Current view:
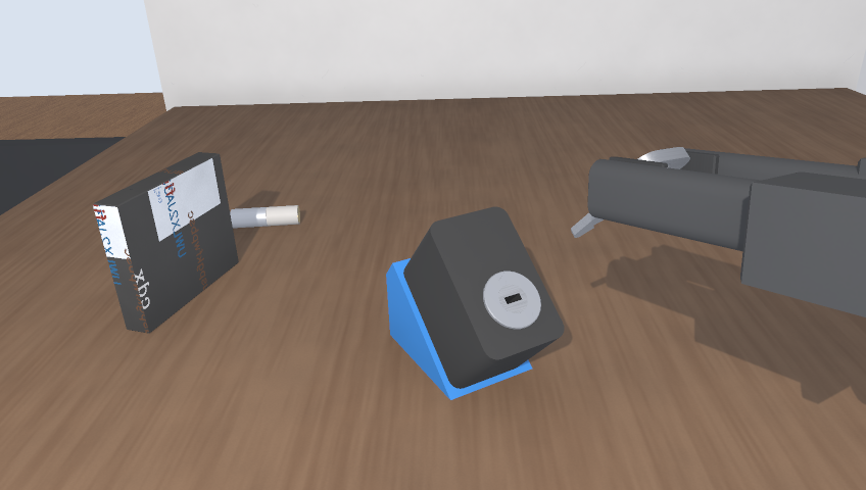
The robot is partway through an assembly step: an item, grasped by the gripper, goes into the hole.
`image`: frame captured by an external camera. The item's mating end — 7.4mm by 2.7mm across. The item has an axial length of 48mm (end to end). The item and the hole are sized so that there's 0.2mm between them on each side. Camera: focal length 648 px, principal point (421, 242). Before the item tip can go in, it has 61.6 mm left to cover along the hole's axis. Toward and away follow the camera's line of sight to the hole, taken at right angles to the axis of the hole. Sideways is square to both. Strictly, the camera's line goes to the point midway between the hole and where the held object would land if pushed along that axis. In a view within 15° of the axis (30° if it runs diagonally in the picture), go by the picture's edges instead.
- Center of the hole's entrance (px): (513, 298)
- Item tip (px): (575, 234)
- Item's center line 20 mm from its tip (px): (611, 204)
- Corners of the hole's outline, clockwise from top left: (504, 297), (519, 292), (522, 299), (507, 304)
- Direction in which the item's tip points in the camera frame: [-0.39, 0.47, 0.79]
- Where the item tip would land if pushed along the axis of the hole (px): (505, 300)
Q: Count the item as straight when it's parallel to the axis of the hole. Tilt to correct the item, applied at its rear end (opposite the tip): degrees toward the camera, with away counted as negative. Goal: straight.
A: 7°
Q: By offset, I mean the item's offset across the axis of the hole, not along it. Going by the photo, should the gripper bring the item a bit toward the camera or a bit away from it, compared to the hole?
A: A bit away from the camera, 3.6 mm.
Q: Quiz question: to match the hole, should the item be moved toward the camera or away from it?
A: Away from it
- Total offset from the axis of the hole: 3.9 mm
